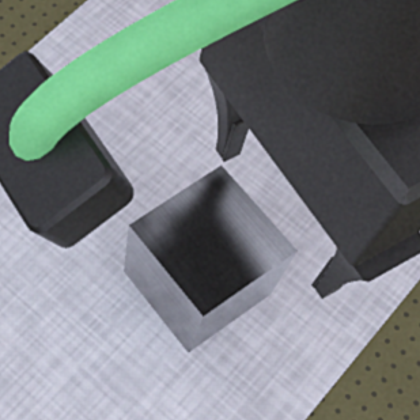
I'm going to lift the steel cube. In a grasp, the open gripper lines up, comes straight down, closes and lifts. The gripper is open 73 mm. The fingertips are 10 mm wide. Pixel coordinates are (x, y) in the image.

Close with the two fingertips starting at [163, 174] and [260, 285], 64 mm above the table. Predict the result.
The fingers miss it, and close on air.
